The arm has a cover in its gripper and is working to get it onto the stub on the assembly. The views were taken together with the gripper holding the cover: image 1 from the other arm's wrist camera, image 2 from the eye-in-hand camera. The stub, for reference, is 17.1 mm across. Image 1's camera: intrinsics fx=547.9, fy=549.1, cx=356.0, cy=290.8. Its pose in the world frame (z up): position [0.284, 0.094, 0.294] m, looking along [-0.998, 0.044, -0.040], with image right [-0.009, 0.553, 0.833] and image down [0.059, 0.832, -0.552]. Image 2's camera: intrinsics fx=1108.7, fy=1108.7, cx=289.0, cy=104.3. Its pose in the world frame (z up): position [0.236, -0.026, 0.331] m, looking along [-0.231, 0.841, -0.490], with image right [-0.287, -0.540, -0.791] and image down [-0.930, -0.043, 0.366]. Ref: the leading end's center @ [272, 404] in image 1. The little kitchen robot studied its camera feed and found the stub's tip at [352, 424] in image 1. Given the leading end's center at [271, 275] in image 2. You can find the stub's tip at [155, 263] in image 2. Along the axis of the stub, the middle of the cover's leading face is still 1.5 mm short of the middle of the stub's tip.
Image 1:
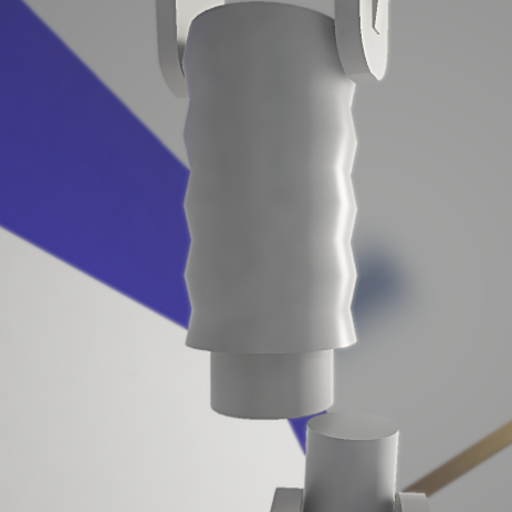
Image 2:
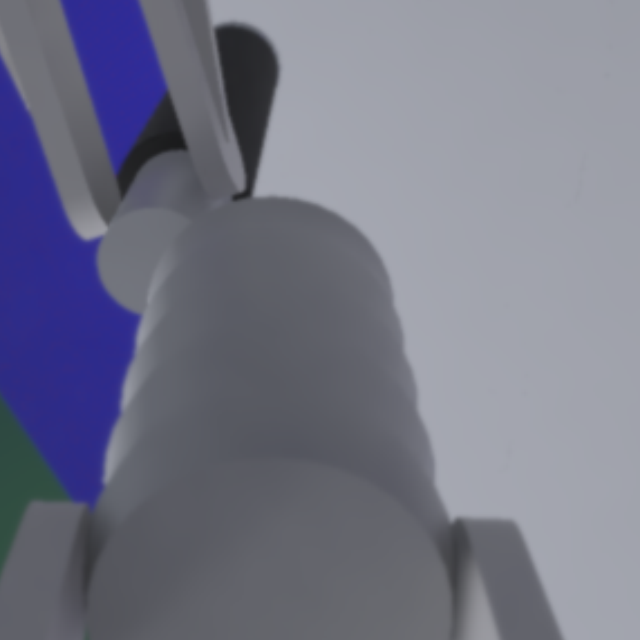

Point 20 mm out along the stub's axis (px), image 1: [358, 318]
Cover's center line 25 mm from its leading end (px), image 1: [272, 276]
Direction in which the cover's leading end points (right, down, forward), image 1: [0.00, 1.00, 0.04]
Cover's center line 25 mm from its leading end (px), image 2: [270, 357]
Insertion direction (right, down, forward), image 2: [0.04, -0.25, 0.97]
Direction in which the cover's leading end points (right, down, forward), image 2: [-0.01, -0.26, 0.97]
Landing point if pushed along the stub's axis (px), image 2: [271, 271]
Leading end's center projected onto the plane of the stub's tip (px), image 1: [272, 411]
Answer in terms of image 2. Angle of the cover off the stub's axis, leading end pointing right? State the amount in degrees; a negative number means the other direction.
-3
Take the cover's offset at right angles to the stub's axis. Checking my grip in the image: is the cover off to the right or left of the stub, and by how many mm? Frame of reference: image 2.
Right, 17 mm
